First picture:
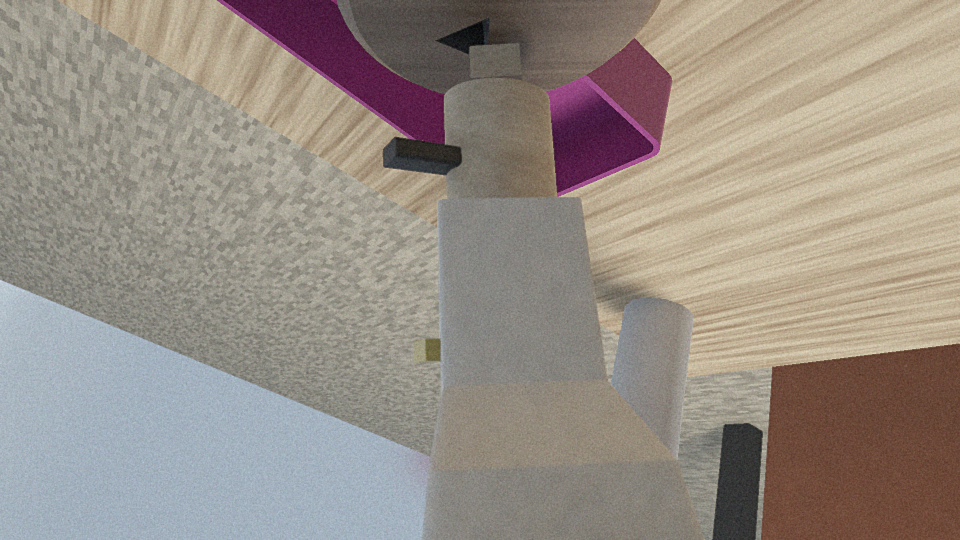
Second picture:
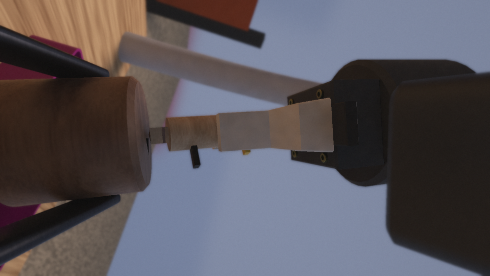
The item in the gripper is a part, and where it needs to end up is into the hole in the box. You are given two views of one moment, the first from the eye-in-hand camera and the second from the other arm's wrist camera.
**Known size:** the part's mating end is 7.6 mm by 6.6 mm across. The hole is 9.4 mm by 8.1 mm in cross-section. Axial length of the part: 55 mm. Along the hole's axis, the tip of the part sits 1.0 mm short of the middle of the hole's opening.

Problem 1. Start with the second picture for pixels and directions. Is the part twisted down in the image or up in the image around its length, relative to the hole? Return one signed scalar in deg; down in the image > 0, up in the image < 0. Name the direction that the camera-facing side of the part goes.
-24

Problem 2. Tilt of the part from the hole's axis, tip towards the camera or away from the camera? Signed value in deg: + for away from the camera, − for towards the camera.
-12

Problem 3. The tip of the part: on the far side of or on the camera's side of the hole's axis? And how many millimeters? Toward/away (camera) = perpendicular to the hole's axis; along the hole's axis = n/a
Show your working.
The second picture: tip at (149,135), hole at (147,144)
The first picture: tip at (494,51), hole at (470,40)
Let g be the gap along the axis, d the offset away from the second picture's camera, and s the offset downward in the second picture
s ≈ -3.7 mm
In the second picture it looks 1.2 mm out along the axis: 0.99 g + 0.12 d = 1.2
In the first picture it looks 1.9 mm out along the axis: 0.73 g + 0.68 d - 0.07 s = 1.9
Solving: g = 1.1 mm, d = 1.3 mm
So: 1.3 mm to the far side

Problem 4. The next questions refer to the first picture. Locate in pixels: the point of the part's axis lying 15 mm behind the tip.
(499,143)

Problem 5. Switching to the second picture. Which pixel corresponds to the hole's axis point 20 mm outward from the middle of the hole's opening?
(192,140)

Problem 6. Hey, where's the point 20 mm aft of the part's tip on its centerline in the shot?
(192,132)

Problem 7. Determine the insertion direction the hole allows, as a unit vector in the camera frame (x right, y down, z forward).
[-0.97, 0.08, -0.22]

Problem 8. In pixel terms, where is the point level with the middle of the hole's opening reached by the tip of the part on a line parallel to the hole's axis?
(147,135)

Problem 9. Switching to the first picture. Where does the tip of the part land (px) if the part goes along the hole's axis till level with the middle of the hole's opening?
(493,46)

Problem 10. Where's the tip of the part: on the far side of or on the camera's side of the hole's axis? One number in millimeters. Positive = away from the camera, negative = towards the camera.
+1.8

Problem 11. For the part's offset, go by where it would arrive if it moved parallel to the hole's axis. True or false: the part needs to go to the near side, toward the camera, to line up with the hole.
True
